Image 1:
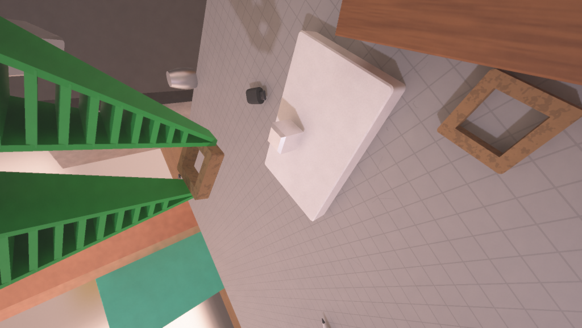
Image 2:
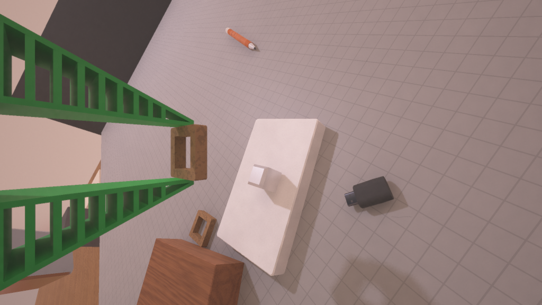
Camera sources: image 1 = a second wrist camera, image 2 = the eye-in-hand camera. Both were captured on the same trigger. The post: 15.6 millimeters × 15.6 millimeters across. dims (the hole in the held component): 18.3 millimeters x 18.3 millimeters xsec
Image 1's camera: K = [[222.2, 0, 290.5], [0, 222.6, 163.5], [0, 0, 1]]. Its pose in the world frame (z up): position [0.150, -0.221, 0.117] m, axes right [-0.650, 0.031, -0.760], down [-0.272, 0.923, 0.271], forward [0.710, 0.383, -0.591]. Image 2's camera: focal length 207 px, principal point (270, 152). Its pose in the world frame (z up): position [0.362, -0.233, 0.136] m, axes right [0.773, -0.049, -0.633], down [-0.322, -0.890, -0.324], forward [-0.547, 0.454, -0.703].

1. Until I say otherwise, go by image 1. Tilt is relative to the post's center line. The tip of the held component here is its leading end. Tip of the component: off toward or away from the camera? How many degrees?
Away, 12.0°
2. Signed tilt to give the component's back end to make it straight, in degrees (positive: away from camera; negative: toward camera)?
+12.0°
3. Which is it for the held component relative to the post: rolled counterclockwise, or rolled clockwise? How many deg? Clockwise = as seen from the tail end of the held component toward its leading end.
Counterclockwise, 6.8 degrees
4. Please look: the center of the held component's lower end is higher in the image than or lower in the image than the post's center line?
Lower
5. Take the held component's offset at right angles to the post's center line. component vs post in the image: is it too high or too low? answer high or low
low
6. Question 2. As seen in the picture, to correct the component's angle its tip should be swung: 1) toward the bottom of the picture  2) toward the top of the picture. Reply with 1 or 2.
2
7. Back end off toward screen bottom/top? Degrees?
Toward screen top, 14.7°
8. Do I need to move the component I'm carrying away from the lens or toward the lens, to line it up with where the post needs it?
I need to move it away from the lens.
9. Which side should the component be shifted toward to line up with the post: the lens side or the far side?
the far side
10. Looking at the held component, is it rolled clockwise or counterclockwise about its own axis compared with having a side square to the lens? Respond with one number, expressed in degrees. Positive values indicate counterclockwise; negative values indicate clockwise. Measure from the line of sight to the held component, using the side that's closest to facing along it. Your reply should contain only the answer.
-34.2
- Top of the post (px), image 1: (274, 139)
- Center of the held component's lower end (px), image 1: (204, 162)
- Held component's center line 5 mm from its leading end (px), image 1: (195, 161)
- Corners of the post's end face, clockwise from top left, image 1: (271, 127), (281, 137), (277, 151), (267, 140)
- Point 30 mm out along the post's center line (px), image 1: (233, 149)
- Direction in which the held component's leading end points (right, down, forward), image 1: [0.66, 0.00, 0.75]
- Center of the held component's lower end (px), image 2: (193, 152)
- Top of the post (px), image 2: (256, 175)
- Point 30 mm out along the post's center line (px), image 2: (222, 163)
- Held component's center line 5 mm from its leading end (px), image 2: (185, 152)
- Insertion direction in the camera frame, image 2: [0.63, 0.32, 0.70]
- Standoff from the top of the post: 48.3 mm
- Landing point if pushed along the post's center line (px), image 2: (253, 173)
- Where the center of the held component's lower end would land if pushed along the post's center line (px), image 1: (276, 142)
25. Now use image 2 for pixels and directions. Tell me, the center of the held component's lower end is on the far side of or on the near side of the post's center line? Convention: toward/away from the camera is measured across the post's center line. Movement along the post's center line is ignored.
Far side
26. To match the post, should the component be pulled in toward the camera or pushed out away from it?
Pulled in
